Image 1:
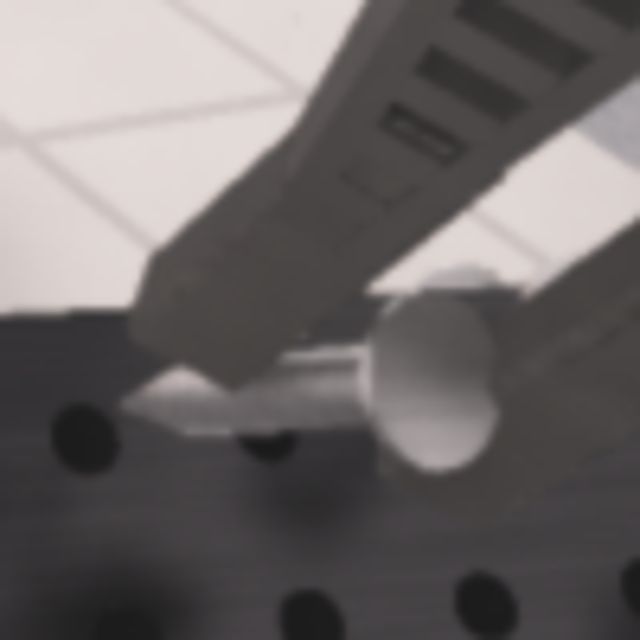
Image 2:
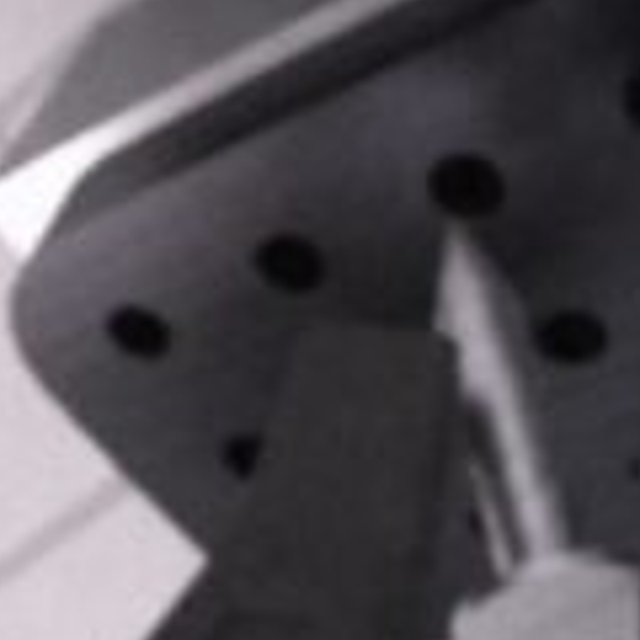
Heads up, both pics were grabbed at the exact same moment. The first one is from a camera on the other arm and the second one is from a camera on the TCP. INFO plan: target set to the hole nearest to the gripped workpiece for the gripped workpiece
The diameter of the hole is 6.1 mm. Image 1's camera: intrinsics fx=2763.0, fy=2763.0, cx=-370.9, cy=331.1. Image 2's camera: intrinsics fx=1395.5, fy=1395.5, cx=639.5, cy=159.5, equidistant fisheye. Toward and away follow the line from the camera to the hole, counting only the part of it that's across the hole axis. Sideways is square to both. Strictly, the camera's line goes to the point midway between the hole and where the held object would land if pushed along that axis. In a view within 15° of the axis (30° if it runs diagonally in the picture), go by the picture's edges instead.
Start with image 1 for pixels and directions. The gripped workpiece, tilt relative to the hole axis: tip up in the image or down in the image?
up
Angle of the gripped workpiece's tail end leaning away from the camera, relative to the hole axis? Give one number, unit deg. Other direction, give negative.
+2.2
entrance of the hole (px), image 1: x=85, y=440
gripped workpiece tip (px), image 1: x=123, y=404
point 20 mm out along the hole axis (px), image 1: x=206, y=358
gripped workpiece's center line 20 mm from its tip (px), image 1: x=303, y=390
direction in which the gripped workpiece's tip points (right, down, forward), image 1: [-0.49, 0.08, 0.87]
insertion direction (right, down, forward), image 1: [-0.30, 0.33, 0.89]
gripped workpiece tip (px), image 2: x=454, y=225
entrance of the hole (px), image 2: x=466, y=186
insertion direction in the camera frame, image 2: [0.01, -0.54, 0.84]
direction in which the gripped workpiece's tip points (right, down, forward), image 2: [-0.27, -0.65, 0.71]
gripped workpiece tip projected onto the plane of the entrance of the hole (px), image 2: x=464, y=175
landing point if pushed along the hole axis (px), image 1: x=87, y=429
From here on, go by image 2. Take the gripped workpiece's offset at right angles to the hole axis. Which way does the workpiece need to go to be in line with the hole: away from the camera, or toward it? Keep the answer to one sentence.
It needs to go away from the camera.
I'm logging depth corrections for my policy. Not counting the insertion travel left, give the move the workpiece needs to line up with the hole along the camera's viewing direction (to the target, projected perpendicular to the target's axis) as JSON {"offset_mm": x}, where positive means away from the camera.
{"offset_mm": 0.9}
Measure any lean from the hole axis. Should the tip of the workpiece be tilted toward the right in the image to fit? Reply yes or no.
yes
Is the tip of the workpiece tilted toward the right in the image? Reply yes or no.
no
